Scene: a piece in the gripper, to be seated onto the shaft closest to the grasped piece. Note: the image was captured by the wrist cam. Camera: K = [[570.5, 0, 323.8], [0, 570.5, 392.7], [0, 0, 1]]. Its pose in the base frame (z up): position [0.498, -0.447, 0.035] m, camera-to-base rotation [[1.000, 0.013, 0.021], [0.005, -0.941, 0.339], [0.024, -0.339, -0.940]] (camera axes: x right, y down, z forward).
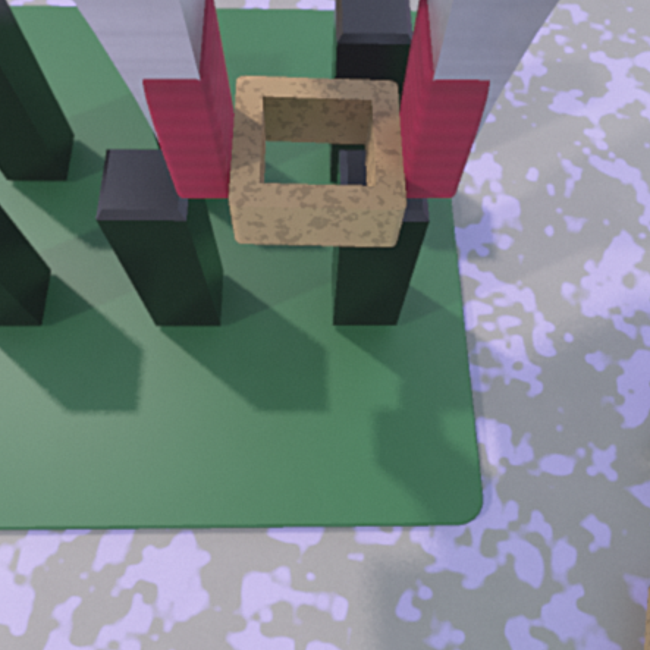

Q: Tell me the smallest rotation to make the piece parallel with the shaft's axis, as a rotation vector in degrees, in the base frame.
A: [2, -1, 0]
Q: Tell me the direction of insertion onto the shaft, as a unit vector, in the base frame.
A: [0.00, 0.00, -1.00]
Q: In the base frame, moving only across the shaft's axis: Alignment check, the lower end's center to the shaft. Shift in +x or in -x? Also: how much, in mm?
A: +x, 11.9 mm
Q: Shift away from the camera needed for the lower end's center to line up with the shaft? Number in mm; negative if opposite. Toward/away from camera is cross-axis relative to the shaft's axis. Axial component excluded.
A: 8.5
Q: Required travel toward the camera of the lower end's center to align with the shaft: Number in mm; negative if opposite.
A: -8.5
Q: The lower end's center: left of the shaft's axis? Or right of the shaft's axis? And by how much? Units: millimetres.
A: left, 11.2 mm
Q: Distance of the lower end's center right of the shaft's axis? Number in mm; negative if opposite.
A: -11.2
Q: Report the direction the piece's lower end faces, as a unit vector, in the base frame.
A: [-0.02, -0.03, -1.00]
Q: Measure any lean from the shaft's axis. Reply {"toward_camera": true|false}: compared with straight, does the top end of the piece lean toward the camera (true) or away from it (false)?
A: {"toward_camera": false}
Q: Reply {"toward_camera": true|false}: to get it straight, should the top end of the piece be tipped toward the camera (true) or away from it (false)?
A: {"toward_camera": true}
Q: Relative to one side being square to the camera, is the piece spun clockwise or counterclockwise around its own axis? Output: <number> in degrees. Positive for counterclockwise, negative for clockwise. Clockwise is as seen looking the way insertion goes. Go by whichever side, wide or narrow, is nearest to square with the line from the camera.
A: 2
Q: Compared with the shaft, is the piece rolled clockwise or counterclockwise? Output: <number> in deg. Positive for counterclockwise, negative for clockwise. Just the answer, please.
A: 0
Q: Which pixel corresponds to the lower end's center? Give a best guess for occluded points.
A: (315,182)
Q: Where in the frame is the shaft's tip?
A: (384,180)
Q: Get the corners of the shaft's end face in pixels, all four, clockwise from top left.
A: (346,150), (418,151), (423,210), (348,210)
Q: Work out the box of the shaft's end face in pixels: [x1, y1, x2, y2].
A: [346, 150, 423, 210]
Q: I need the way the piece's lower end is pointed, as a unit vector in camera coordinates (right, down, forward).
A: [-0.05, 0.37, 0.93]
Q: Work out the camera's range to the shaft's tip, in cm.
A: 10.6 cm
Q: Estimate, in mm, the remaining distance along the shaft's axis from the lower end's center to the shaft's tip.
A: 8.0 mm
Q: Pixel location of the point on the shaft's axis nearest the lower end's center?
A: (390,146)
